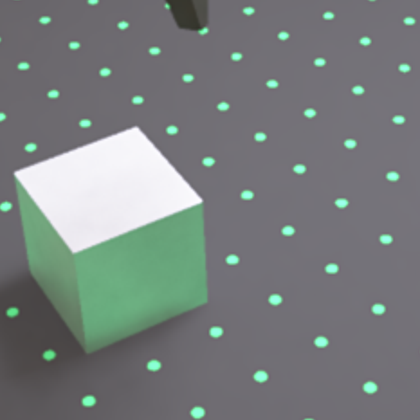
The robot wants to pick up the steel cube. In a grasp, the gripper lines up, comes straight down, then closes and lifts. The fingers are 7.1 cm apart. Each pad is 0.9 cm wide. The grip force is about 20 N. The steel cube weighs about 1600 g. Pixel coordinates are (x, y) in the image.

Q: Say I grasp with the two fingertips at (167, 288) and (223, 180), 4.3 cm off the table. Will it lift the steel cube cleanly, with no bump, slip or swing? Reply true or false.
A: false
